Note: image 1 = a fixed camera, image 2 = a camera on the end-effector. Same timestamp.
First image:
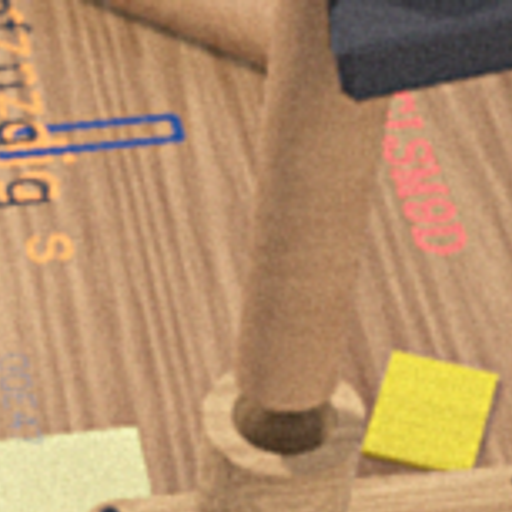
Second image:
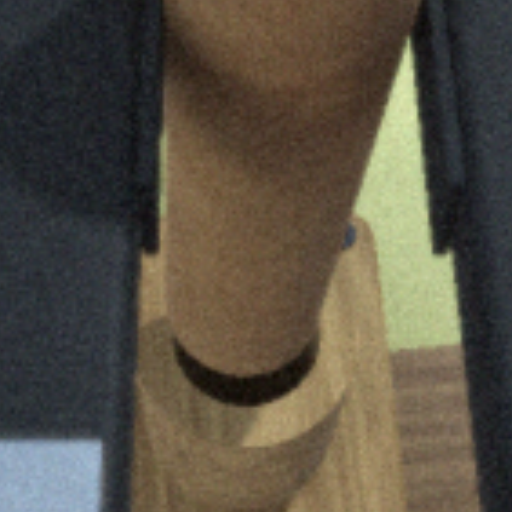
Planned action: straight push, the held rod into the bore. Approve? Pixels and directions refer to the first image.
Not yet. Move the held rod 0.1 cm right and 0.1 cm farther from the camera. Then guide it straight in.
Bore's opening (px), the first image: (284, 416)
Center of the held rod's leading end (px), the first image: (285, 378)
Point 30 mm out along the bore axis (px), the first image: (305, 286)
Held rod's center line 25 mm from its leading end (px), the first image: (302, 263)
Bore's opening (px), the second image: (245, 331)
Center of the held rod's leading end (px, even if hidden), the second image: (243, 301)
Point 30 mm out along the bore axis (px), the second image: (250, 253)
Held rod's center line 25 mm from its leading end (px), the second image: (253, 230)
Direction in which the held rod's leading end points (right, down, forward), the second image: [-0.03, 0.46, 0.89]
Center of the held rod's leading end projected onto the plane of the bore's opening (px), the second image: (241, 324)
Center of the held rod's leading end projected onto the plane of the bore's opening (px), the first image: (279, 418)
